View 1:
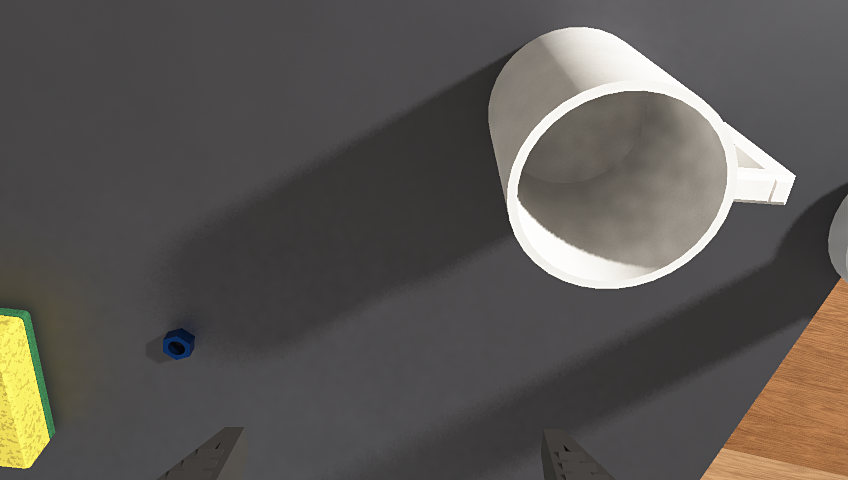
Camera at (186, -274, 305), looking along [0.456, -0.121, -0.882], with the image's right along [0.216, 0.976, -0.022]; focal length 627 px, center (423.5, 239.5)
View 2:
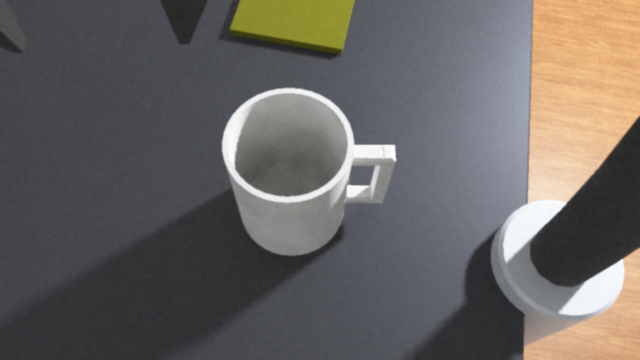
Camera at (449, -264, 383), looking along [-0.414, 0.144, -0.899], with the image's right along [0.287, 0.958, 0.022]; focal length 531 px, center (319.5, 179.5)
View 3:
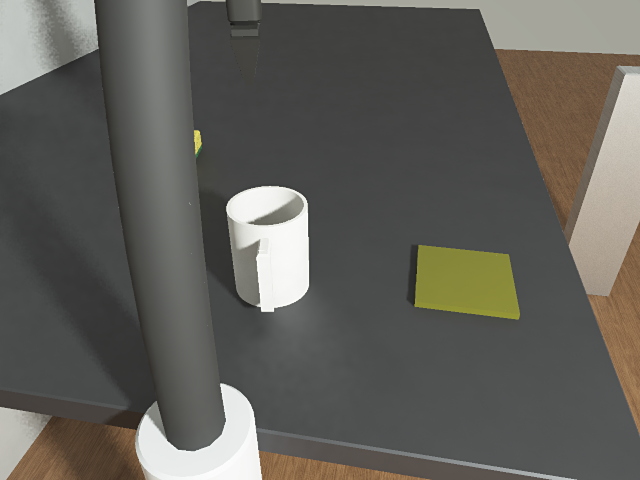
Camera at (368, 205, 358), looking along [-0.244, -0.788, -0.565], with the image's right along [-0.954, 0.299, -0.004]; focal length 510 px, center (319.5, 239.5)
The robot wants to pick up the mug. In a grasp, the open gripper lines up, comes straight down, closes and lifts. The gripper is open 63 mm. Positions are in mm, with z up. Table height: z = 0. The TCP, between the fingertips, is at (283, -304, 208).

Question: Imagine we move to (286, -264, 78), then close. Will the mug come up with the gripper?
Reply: Yes.
